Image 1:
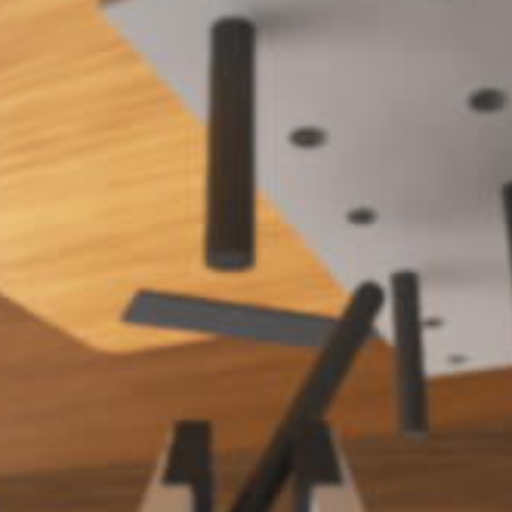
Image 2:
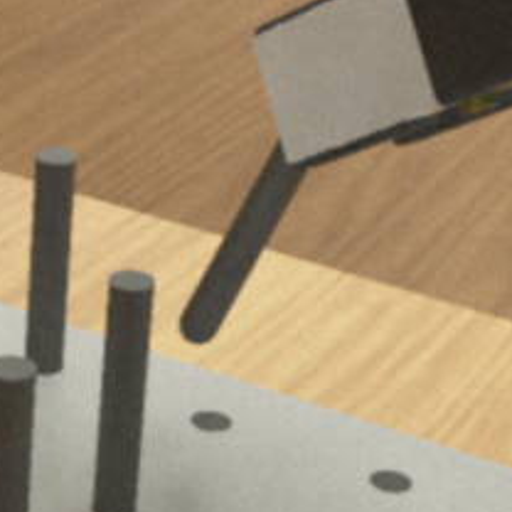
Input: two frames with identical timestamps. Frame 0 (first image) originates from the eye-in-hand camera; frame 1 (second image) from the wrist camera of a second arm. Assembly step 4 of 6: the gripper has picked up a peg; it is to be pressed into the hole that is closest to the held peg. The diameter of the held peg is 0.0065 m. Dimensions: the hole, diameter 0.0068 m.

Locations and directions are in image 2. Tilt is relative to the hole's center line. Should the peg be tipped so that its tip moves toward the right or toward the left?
Its tip should move toward the right.

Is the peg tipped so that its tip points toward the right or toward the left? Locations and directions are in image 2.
Its tip points toward the left.

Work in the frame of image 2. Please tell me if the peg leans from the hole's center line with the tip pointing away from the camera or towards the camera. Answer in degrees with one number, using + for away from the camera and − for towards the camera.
-17

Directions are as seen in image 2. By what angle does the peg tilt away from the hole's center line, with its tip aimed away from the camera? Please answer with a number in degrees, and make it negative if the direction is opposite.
-17

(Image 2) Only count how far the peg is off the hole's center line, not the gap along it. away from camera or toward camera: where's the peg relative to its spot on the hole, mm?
away from camera, 1.7 mm

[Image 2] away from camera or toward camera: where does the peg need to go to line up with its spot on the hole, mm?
toward camera, 1.7 mm

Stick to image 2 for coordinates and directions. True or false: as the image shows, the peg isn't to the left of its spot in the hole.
False

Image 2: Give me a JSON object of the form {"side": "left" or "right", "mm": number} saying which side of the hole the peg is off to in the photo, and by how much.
{"side": "left", "mm": 4.7}
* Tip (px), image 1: (376, 284)
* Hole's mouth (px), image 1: (363, 216)
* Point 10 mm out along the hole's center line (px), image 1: (366, 261)
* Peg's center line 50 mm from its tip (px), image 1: (254, 501)
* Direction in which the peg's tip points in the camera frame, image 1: [0.48, -0.80, 0.35]
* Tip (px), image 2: (188, 342)
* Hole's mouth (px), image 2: (211, 421)
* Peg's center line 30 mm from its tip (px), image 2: (281, 175)
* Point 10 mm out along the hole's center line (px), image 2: (216, 366)
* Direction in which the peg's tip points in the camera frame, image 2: [-0.48, 0.87, 0.12]
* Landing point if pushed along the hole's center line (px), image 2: (182, 413)
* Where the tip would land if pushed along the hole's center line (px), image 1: (372, 227)
